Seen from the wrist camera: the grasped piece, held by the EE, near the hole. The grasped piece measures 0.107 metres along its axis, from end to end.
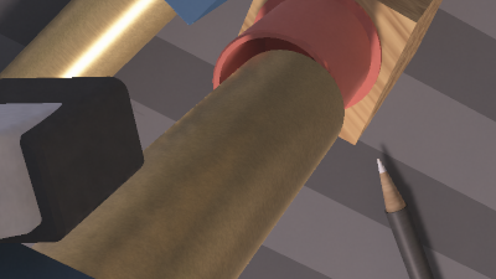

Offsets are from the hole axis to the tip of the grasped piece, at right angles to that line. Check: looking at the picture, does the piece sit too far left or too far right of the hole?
Too far right

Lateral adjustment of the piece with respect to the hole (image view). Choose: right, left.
Left

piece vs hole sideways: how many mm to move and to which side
4.7 mm, left
